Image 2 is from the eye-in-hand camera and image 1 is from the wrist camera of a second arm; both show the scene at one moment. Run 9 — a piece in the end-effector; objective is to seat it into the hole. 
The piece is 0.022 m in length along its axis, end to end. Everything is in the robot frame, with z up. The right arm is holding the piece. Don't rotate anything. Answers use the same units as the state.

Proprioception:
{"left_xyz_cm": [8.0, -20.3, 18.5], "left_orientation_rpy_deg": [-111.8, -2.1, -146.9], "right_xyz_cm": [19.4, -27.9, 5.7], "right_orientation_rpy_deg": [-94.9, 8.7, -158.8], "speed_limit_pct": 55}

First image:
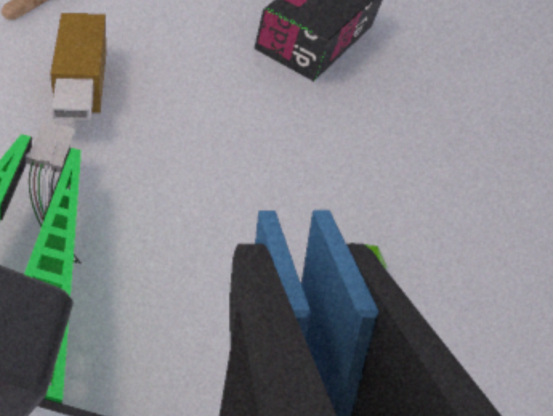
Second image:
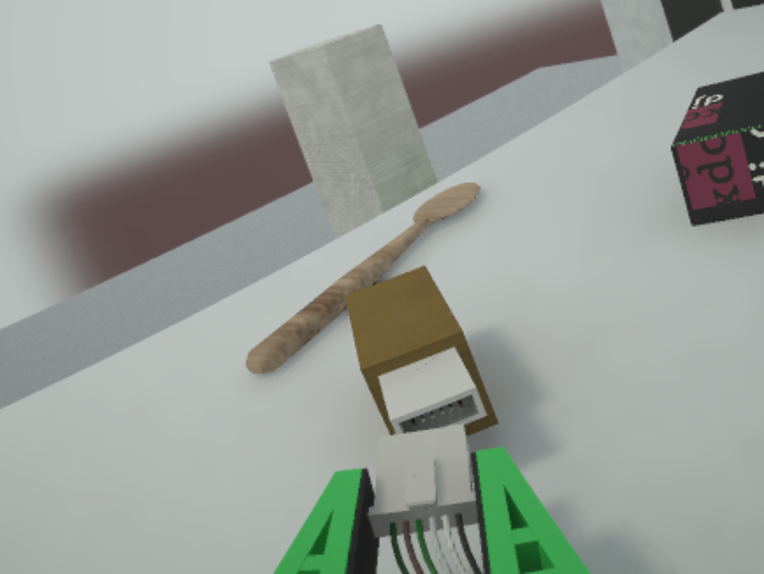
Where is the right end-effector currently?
[19.4, -27.9, 5.7]
